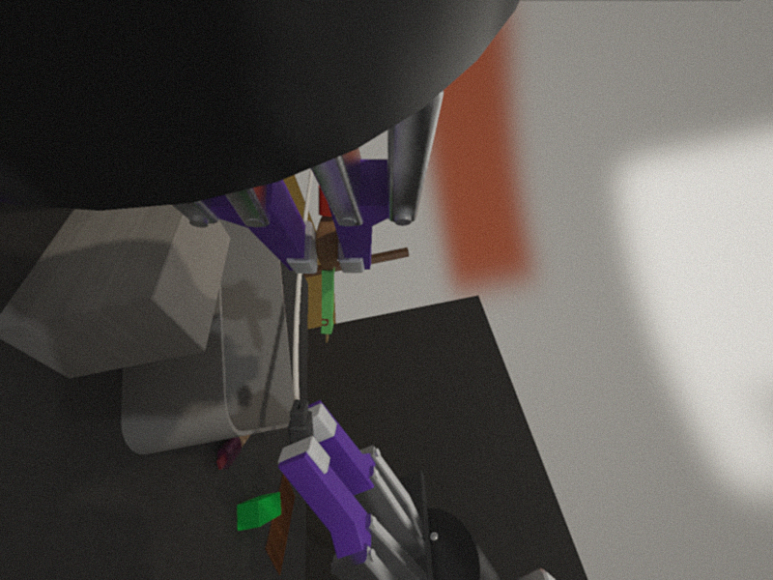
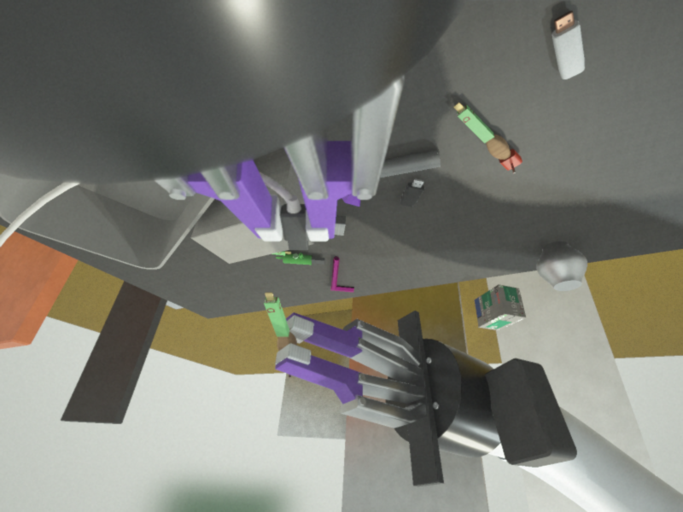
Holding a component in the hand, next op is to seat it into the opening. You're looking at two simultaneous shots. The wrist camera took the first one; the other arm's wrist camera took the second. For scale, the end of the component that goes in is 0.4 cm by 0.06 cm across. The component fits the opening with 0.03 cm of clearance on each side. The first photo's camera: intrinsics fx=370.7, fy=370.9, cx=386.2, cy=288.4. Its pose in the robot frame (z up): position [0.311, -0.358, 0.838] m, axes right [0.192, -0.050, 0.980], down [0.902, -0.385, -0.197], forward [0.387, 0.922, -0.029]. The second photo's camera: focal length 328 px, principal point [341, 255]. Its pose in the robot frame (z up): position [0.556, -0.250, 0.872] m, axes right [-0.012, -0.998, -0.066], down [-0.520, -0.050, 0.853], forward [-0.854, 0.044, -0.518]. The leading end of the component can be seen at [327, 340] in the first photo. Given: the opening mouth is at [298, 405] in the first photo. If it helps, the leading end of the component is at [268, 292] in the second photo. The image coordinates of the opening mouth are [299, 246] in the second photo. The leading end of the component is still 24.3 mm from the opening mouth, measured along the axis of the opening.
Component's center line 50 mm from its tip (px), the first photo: [328, 240]
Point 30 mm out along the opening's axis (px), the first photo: [293, 349]
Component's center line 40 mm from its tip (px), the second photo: [284, 335]
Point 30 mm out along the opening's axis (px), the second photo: [303, 283]
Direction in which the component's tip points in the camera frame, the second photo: [-0.09, -0.74, -0.67]
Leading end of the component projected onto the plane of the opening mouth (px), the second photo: [260, 262]
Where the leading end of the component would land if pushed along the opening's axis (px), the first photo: [329, 382]

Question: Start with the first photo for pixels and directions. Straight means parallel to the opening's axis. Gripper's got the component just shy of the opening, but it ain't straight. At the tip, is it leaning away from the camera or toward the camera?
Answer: Away

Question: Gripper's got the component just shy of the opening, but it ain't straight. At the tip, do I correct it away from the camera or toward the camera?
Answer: Toward

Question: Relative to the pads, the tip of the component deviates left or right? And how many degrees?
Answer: Left, 5°

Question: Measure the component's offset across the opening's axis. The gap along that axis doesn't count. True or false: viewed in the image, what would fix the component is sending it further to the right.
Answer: False

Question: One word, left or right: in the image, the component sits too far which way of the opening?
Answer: right

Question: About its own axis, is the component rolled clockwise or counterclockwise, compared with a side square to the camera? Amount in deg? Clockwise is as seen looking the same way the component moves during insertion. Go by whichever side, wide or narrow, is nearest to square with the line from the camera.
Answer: Unclear from this view: probably between 35° clockwise and 5° counterclockwise. I'd look again from closer, or from another side.

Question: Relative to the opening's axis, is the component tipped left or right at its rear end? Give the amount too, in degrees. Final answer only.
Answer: Right, 3°

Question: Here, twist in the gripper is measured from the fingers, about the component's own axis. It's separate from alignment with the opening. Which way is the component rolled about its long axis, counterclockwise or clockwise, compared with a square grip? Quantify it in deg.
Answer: Hard to tell from this view: probably between 25° clockwise and 6° counterclockwise. A closer look or another angle would help.

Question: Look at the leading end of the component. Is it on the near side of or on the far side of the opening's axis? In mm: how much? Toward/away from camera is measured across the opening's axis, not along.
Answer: Far side, 15 mm

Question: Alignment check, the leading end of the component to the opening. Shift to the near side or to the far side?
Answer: Near side

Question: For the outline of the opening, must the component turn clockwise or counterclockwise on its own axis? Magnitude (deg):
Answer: Unclear from this view: somewhere between 25° clockwise and 6° counterclockwise. A closer look or another angle would help.

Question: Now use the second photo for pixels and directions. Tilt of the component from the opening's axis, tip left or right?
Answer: Left

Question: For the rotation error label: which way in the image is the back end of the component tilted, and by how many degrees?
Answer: Right, 4°
